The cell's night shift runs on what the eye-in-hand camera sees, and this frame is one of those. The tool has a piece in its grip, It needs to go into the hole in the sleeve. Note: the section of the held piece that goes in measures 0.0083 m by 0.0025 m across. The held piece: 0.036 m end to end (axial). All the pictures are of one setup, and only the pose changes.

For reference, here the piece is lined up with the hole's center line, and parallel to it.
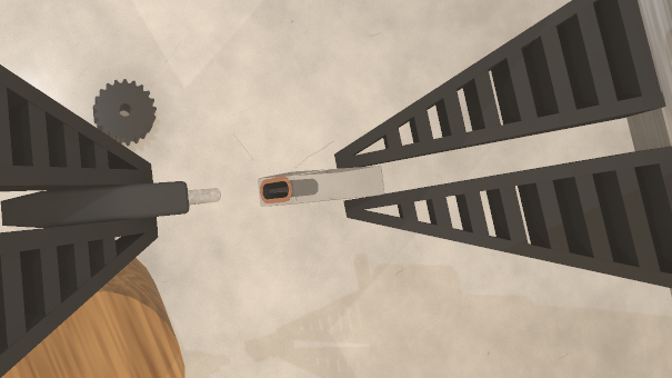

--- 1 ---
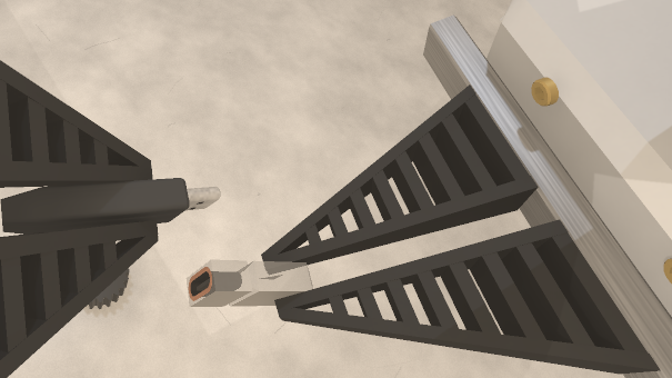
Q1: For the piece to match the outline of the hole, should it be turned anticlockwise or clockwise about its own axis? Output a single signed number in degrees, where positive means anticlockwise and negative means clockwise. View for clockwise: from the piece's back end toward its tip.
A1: 10
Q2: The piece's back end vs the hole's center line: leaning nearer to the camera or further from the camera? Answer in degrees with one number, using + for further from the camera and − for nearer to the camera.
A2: 1
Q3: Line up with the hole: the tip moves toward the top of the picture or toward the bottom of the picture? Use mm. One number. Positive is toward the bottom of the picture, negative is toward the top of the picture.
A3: 16.6
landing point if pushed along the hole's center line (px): (218, 198)

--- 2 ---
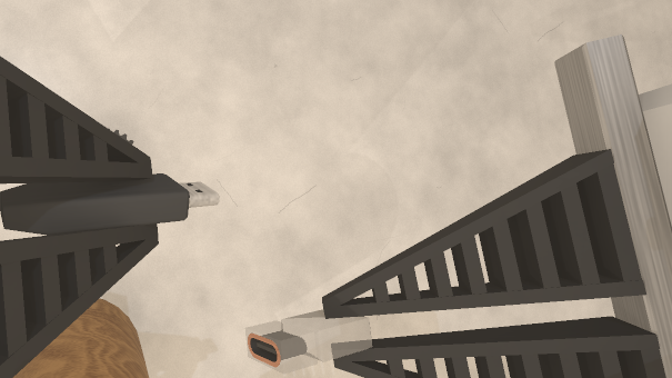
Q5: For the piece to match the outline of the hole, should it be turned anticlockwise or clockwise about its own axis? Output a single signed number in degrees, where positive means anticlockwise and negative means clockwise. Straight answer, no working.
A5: 24
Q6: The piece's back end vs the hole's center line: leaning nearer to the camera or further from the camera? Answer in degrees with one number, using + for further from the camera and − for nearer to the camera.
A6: -1
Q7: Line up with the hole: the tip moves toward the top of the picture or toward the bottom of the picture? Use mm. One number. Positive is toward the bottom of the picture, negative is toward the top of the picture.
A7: 30.7
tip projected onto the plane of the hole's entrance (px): (249, 189)

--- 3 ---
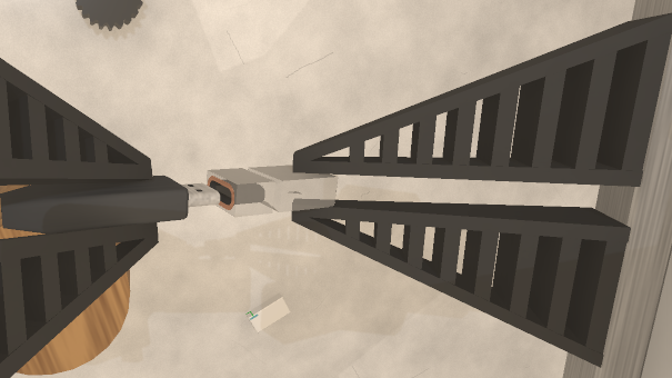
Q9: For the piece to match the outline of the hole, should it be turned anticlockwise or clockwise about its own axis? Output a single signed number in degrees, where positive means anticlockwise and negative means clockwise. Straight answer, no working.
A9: 0
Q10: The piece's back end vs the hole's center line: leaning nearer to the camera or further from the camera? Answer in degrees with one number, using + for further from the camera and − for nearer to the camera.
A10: 0
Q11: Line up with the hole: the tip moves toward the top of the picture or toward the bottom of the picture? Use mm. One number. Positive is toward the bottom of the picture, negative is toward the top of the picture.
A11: 0.0
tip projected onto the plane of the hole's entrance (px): (219, 192)

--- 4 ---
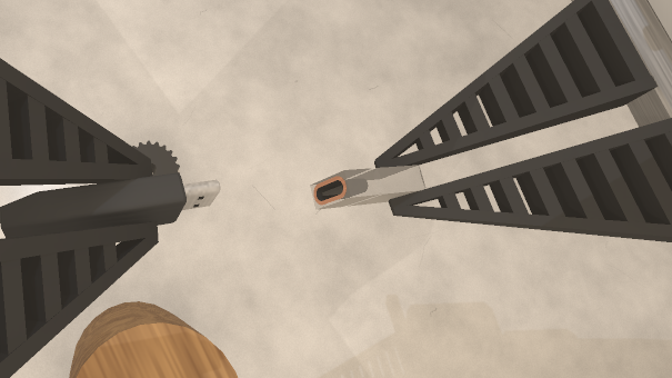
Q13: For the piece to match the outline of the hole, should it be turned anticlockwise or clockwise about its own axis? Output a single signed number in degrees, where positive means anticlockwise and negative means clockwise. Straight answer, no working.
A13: -10
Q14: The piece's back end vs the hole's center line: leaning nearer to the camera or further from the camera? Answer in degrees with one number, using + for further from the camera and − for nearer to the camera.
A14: 7
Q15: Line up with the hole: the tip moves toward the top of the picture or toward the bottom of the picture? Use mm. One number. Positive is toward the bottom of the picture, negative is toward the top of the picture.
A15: 1.6
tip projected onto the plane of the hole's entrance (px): (349, 181)

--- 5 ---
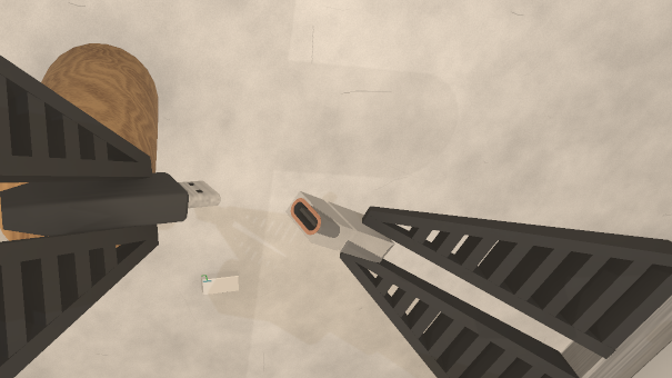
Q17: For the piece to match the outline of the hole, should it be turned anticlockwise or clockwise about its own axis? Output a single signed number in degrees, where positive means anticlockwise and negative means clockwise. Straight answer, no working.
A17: -11
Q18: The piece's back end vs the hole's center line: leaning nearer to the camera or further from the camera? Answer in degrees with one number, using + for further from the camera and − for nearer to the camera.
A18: 2
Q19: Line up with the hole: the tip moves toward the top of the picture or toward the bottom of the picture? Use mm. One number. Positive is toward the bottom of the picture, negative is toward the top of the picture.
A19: -1.6
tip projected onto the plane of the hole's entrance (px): (313, 226)

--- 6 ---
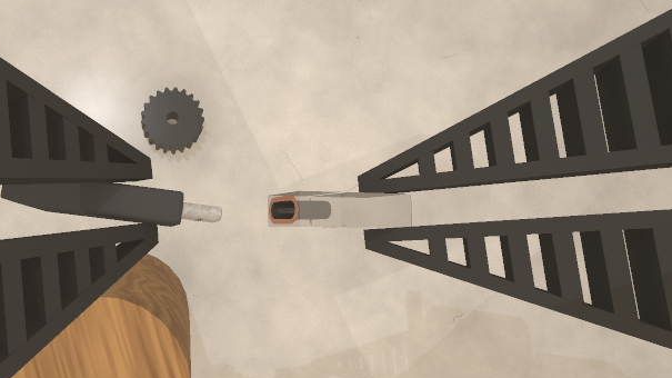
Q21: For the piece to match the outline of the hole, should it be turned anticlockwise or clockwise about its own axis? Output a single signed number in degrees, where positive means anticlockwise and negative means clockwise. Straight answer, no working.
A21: -2
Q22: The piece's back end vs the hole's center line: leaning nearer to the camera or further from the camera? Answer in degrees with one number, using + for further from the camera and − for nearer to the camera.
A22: 8
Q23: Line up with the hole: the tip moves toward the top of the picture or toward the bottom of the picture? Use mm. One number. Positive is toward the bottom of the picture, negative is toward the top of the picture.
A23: -1.1
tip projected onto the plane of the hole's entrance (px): (277, 215)
